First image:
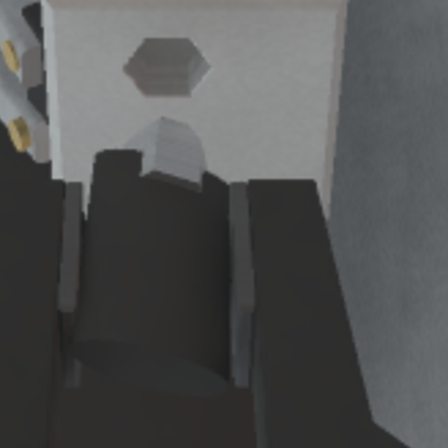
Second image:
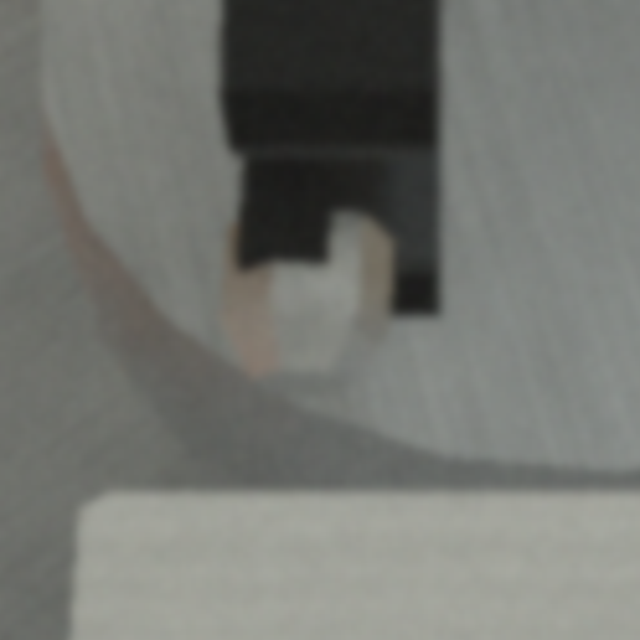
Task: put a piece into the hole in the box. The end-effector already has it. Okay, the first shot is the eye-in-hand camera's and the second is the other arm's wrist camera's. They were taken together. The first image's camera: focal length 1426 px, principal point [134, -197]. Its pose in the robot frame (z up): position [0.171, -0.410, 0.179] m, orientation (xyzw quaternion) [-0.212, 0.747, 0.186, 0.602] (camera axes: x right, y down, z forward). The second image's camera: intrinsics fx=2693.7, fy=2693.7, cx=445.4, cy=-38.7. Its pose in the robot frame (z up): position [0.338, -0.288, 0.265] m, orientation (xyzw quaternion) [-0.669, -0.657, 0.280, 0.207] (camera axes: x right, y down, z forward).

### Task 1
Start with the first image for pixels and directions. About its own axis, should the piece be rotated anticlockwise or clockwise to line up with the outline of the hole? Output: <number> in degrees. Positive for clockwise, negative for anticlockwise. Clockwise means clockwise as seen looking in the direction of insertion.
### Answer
-20
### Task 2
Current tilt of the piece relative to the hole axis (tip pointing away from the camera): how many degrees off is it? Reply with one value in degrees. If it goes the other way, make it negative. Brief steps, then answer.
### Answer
If it were straight, the piece would be seen about 46° from end-on
It's seen about 48° from end-on
Its tail end leans 48 - 46 = 2° further from the camera, so its tip points nearer to the camera
Final answer: -2
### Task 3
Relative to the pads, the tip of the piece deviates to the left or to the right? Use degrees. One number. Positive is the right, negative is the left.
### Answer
+4
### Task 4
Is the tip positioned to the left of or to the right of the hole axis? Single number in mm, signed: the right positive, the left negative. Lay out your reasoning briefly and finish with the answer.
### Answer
Tip at [167, 135], hole at [167, 68]
Gap along the axis ≈ 9.4 mm
Pushed straight in, it lands at [166, 68]
Its miss has a component of 1.1 px to the left
Scale that way ≈ 9.76 px/mm
Offset = 1.1 / 9.76 = 0.1 mm
Final answer: -0.1
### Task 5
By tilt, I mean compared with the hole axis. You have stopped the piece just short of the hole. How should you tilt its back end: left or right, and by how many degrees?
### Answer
Right, 4°
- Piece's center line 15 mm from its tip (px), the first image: [157, 263]
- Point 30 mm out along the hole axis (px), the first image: [171, 312]
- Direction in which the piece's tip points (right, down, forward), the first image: [0.08, -0.57, 0.82]
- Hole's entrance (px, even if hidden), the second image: [296, 566]
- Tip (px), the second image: [301, 383]
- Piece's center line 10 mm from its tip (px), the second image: [313, 198]
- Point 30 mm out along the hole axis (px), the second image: [311, 27]
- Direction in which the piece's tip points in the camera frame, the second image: [-0.04, 0.90, -0.42]
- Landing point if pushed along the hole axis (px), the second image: [296, 565]
